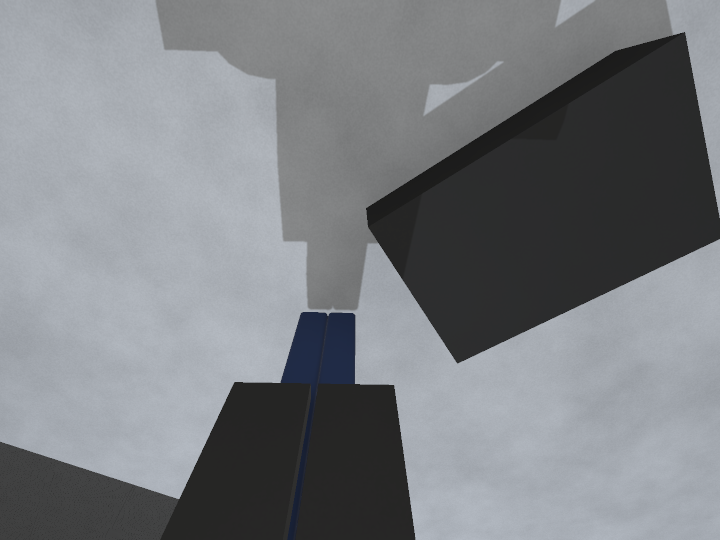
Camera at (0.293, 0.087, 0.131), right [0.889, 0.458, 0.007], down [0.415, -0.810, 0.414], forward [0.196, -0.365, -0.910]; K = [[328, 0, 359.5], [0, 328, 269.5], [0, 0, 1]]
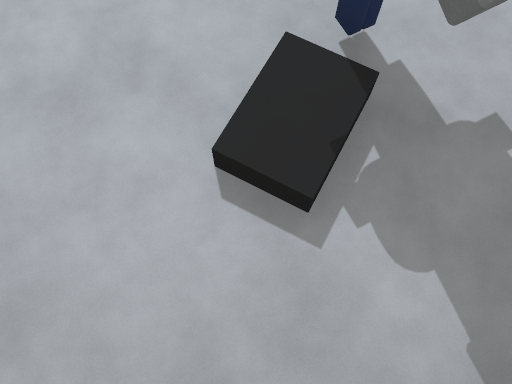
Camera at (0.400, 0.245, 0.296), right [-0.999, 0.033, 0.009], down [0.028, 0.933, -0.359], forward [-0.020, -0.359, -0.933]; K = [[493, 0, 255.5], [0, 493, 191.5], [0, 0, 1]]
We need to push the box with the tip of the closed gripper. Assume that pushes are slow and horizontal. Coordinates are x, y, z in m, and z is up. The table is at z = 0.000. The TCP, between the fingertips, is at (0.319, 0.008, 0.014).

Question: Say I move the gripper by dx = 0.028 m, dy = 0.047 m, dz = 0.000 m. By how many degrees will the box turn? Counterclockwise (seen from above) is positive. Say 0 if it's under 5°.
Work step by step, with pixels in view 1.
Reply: The push goes from (328, 330) to (445, 268).
In view 1, it goes mostly right.
The center of mass is at (529, 221).
The push's line passes through the center of mass.
Pushing right, through the center of mass, slides it with almost no turn.
Answer: 0

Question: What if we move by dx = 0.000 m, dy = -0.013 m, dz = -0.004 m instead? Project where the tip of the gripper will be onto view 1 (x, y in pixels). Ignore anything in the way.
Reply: (316, 347)

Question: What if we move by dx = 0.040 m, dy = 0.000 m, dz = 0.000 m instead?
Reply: (408, 364)
